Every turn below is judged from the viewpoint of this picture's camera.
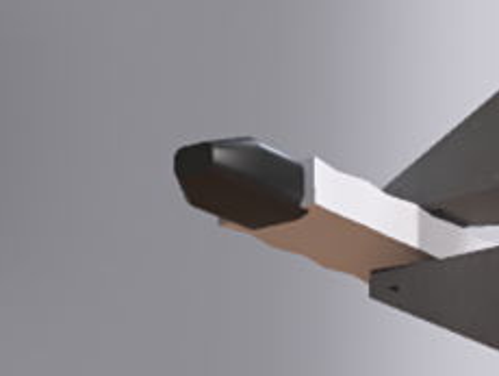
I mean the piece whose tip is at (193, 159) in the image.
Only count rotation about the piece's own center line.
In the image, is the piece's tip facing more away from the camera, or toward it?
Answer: toward
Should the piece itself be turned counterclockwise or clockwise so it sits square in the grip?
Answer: clockwise
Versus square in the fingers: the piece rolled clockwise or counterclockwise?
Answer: counterclockwise
